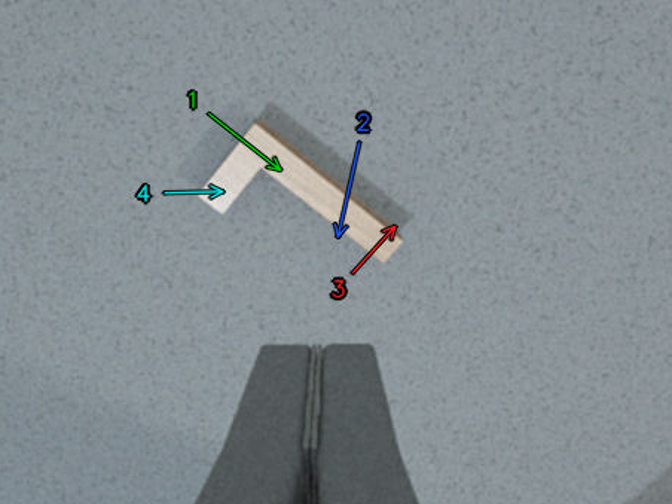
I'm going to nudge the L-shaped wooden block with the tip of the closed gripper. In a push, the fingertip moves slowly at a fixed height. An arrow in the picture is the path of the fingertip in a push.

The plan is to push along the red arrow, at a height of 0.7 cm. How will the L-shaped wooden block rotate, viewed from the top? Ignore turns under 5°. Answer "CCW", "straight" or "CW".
CCW
